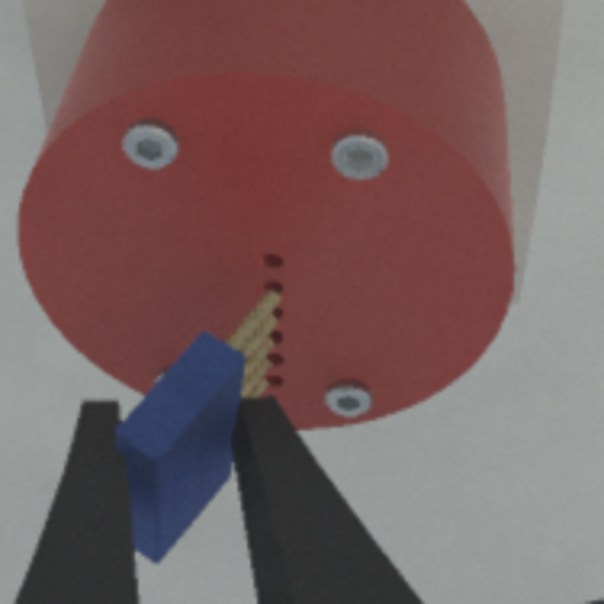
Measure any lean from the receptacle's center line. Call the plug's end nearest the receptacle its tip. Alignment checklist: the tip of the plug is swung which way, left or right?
right
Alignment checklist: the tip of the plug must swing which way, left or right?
left
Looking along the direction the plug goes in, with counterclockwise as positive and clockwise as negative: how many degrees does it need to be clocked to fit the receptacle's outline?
8°
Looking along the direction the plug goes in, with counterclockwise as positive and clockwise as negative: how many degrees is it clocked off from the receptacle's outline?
-8°
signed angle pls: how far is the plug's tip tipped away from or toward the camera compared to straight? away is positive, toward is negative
-8°
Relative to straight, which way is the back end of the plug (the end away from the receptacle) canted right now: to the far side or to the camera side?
Far side
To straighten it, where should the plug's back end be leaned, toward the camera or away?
It should be leaned toward the camera.
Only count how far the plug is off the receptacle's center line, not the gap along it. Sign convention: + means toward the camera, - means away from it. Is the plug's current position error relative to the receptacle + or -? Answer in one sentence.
The error is +.
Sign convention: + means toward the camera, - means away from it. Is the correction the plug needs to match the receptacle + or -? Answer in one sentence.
The correction is -.
